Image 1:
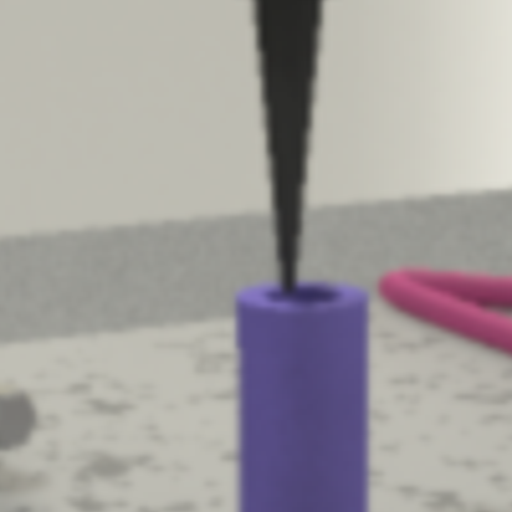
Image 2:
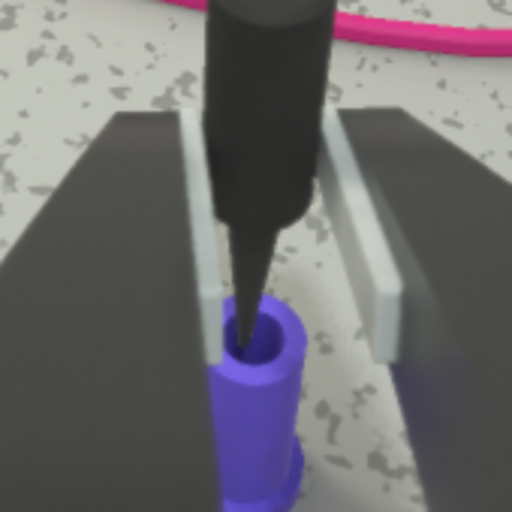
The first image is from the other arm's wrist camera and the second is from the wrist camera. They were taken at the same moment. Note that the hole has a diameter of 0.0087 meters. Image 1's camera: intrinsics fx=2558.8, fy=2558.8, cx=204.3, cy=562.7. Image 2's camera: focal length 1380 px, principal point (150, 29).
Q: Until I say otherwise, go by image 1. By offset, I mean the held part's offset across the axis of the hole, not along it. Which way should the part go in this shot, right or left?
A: It should go right.
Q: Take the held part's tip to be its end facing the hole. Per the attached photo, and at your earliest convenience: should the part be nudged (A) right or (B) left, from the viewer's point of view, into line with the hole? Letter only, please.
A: A
